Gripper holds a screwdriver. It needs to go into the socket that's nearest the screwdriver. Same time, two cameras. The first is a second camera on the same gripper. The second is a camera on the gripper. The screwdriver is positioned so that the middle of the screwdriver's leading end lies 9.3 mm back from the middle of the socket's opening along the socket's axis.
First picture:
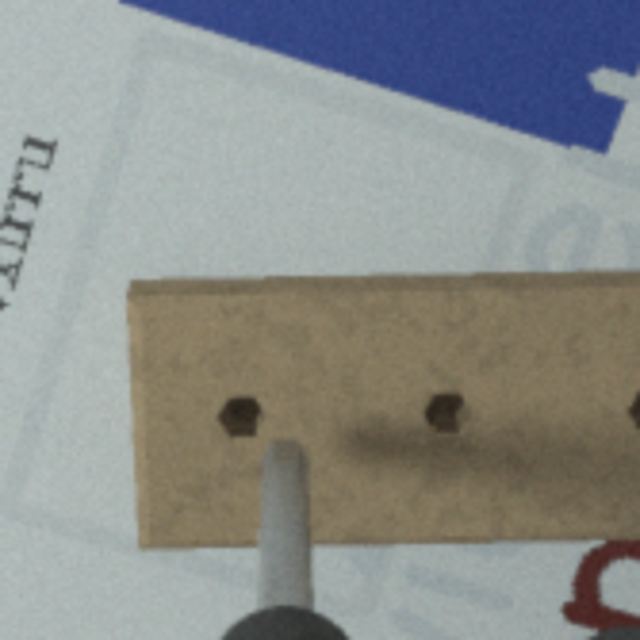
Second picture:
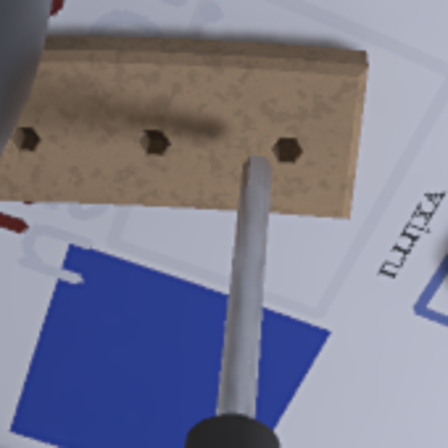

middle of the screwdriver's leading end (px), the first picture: x=285, y=456
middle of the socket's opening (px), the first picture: x=242, y=418
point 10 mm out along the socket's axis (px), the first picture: x=240, y=448
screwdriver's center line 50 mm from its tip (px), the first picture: x=285, y=609
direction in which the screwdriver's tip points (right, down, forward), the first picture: [-0.01, -0.21, 0.98]
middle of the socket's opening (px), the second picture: x=286, y=150
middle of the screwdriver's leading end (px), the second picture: x=257, y=165
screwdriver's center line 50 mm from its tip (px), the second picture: x=240, y=360
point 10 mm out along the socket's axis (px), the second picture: x=285, y=176
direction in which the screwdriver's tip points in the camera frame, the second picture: [0.06, -0.79, 0.61]
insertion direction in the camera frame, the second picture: [0.06, -0.73, 0.69]
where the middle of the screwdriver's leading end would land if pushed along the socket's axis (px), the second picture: x=259, y=142
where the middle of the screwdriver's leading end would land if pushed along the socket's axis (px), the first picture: x=285, y=428
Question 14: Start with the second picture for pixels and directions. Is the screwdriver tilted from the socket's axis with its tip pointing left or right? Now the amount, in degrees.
0°
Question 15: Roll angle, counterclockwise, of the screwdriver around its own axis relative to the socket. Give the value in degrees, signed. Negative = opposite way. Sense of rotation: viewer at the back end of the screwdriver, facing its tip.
-1
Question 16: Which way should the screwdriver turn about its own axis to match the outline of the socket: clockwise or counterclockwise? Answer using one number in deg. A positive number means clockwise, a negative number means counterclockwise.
-1
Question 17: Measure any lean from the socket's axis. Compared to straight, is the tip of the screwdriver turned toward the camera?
Yes
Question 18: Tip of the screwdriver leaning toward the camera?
Yes
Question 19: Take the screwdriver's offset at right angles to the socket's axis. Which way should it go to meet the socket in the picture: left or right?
Right
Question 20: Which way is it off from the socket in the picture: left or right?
Left
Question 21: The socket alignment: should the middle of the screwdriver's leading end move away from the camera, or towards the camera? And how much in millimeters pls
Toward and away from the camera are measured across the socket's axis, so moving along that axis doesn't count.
away, 1 mm
